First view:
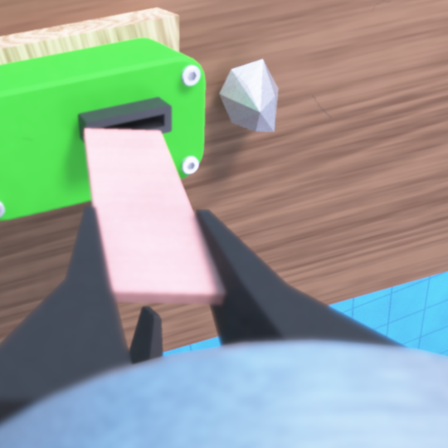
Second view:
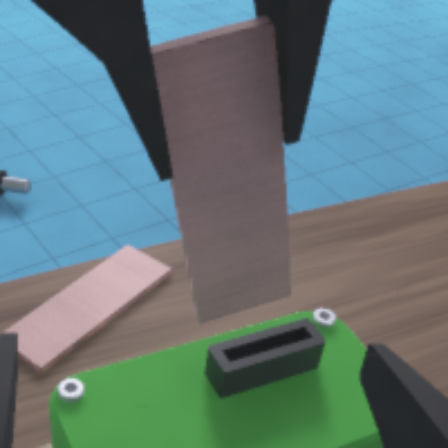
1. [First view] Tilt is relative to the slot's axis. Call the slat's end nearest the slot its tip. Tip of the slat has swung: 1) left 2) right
2
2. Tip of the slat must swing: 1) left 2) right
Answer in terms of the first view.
1
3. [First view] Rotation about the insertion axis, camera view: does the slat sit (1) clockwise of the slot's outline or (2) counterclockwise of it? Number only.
1
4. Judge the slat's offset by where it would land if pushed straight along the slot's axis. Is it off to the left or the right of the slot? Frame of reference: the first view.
left
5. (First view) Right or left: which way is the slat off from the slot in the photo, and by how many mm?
Left, 6 mm
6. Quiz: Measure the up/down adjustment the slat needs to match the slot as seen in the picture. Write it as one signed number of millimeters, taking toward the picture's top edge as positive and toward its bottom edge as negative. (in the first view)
-2 mm
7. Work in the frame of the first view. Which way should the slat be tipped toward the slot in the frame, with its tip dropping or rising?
dropping
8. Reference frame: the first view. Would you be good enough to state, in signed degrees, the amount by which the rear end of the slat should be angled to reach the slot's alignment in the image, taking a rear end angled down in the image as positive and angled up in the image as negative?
-5°
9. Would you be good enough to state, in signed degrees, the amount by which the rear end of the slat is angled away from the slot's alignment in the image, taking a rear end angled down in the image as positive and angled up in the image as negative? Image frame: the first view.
+5°
